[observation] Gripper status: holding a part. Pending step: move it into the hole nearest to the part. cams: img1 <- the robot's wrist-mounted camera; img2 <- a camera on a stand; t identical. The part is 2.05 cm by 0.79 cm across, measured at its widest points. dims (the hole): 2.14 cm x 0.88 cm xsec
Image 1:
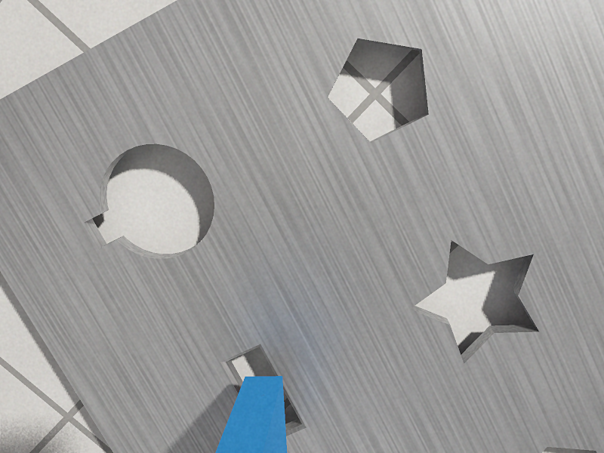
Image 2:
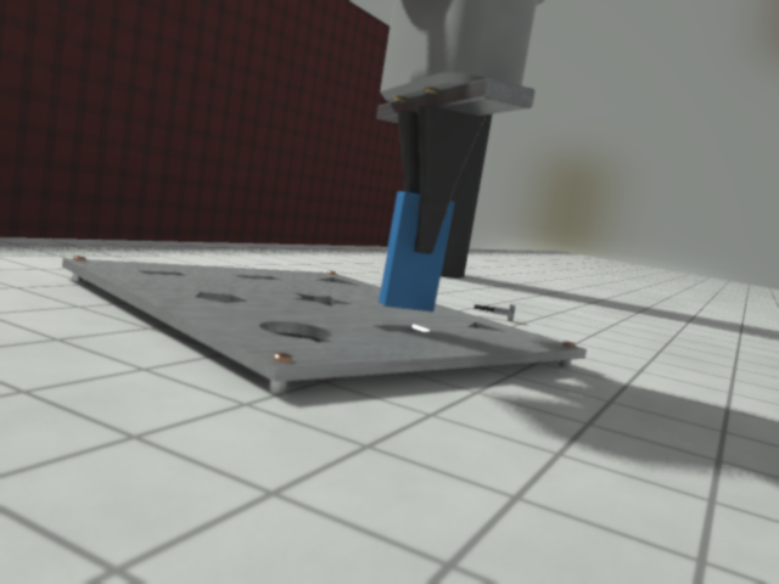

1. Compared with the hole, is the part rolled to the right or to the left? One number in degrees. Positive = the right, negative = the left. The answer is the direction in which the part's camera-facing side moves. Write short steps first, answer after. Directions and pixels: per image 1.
Across its tip, its midline runs from [251, 418] to [283, 418]
Matched to the hole, that would run from [252, 424] to [281, 412]
So it's rolled about 24° to the right
So: 24
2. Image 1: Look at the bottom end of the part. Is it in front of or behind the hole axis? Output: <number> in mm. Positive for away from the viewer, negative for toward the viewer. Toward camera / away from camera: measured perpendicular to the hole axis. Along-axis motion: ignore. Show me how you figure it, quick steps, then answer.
Image 1: tip at [267, 418], hole at [263, 395]
Image 2: tip at [406, 307], hole at [401, 328]
Let g be the gap along the axis, d the offset away from image 1's camera, and s the offset to the right in image 1
s ≈ 1.9 mm
In image 1 it looks 4.6 mm out along the axis: 0.49 g + 0.87 d - 0.01 s = 4.6
In image 2 it looks 8.2 mm out along the axis: 0.98 g + 0.02 d + 0.18 s = 8.2
Solving: g = 8.0 mm, d = 0.8 mm
So: 0.8
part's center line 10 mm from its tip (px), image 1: [259, 446]
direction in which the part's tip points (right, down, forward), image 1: [0.08, -0.23, 0.97]
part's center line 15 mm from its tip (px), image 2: [412, 269]
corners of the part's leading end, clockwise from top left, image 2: [379, 302], [426, 308], [432, 312], [385, 306]
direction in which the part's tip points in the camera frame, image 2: [-0.17, 0.97, 0.16]
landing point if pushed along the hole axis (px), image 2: [402, 327]
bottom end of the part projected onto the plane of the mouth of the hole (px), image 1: [271, 399]
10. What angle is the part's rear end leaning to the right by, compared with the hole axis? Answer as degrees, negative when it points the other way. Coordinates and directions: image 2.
1
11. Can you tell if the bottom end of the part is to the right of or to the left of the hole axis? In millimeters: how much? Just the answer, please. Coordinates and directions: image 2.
right, 0.6 mm
